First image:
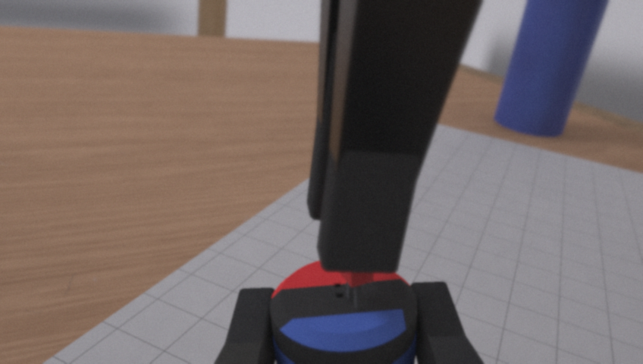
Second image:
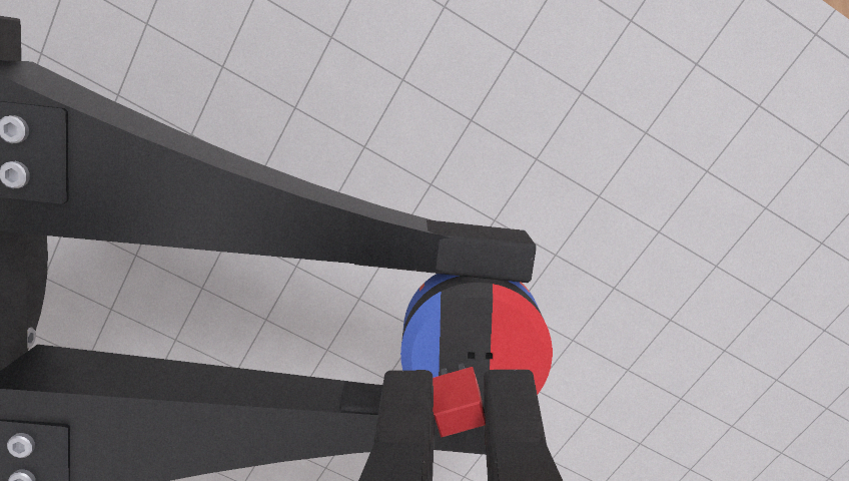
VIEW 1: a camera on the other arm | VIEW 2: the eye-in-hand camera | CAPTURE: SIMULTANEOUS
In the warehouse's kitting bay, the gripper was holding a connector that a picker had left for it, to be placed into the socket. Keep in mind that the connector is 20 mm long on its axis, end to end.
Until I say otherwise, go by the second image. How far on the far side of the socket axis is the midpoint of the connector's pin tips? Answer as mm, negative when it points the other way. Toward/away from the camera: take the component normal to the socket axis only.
1.6

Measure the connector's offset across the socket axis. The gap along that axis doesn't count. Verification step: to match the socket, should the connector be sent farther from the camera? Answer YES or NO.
NO

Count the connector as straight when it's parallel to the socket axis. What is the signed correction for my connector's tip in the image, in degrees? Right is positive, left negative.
2°

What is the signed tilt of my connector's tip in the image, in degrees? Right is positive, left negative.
-2°

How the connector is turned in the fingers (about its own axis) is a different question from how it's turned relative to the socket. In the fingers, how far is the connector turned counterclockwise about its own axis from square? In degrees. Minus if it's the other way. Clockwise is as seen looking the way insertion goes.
15

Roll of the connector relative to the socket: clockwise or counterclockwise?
Counterclockwise

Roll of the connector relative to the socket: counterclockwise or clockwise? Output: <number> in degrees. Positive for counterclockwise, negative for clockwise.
18

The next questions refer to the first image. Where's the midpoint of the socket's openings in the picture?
(338, 289)

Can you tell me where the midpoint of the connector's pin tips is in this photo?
(354, 302)

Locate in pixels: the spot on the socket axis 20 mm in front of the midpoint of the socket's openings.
(335, 201)

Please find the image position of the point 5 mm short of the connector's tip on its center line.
(353, 280)

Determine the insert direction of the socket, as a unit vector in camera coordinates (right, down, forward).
[0.05, 0.91, 0.41]

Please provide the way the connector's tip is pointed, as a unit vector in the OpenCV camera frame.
[0.05, 0.92, 0.38]

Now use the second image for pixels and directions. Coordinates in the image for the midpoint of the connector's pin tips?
(452, 368)

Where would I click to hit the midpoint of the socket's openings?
(480, 356)

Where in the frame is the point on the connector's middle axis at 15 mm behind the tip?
(458, 404)

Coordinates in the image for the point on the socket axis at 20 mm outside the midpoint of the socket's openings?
(488, 404)

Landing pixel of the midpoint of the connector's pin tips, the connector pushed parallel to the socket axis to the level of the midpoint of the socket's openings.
(452, 367)

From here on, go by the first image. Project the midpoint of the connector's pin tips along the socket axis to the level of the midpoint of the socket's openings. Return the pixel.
(354, 304)

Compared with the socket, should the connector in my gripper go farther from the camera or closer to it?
It should go farther from the camera.
